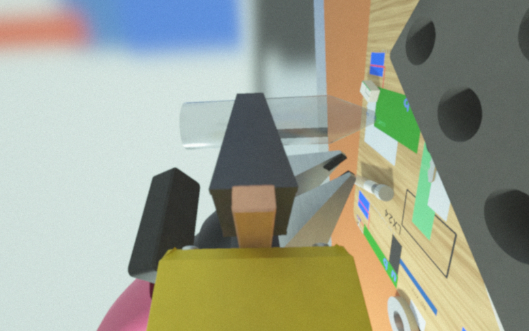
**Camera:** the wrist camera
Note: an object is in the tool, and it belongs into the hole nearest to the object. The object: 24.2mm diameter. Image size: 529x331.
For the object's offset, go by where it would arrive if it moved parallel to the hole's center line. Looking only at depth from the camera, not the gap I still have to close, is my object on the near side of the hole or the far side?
It's on the far side.
